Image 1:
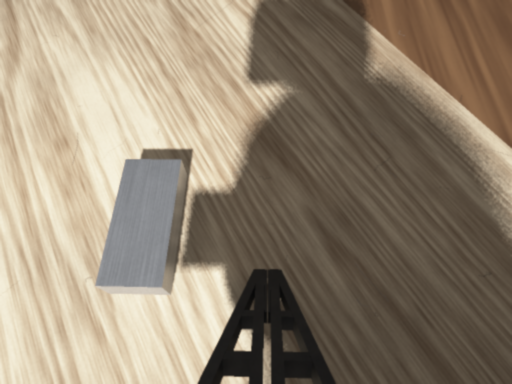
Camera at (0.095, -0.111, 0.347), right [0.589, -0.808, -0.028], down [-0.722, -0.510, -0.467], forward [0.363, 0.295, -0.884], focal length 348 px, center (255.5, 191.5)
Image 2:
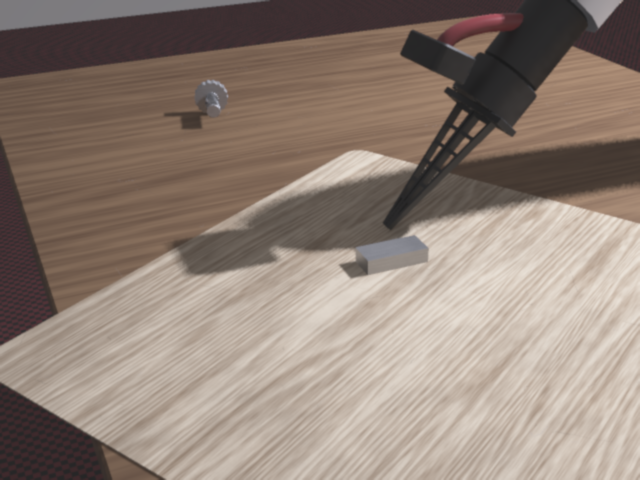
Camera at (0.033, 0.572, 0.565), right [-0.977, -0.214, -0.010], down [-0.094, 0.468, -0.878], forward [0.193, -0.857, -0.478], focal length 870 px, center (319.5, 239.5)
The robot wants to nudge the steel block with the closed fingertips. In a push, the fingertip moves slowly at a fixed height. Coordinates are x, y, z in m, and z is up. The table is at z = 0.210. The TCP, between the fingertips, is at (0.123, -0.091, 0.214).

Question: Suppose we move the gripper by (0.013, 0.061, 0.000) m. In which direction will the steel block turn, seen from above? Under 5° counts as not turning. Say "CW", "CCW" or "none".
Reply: CCW
